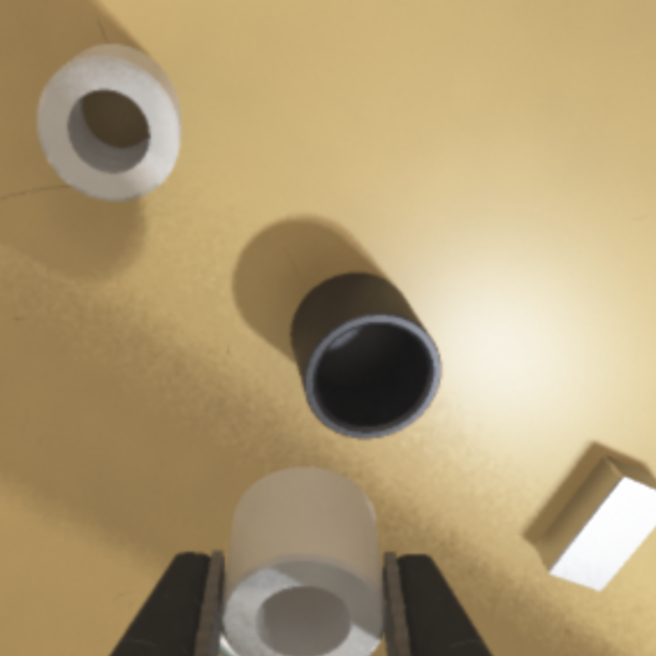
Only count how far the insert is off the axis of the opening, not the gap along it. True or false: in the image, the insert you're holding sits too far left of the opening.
True
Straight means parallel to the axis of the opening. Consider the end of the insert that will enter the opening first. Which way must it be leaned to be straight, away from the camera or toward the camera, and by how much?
Toward the camera, 4°
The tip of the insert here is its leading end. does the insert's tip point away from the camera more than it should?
yes
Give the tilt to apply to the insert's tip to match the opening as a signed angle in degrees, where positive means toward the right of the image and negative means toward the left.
-7°
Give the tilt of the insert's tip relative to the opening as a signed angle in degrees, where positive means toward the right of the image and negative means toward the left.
+7°
